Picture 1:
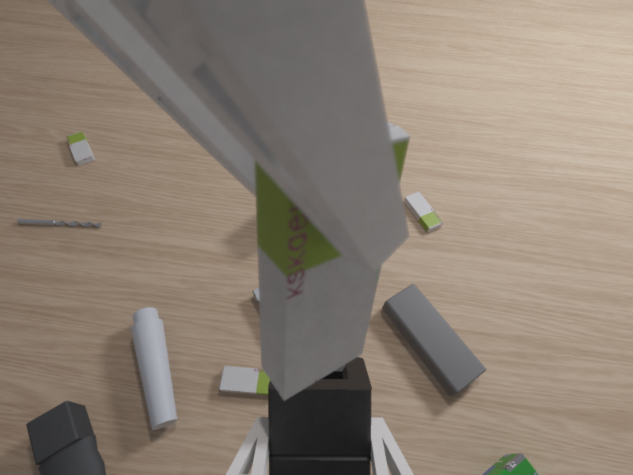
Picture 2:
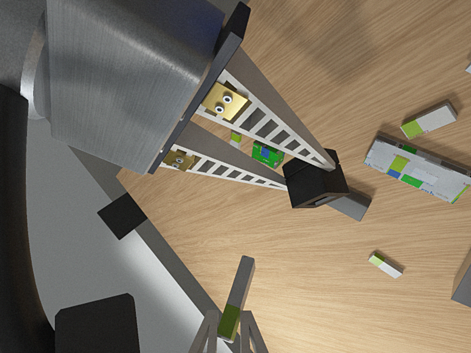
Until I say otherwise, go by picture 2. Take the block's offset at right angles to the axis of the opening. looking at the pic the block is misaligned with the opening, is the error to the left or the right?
to the left
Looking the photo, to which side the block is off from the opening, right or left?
Left
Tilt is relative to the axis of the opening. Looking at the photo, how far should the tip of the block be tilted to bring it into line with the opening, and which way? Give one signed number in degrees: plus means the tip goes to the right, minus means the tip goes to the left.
-25°
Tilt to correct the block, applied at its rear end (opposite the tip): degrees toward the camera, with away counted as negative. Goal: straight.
-19°
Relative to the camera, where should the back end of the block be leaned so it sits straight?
Away from the camera
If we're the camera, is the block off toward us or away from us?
toward us
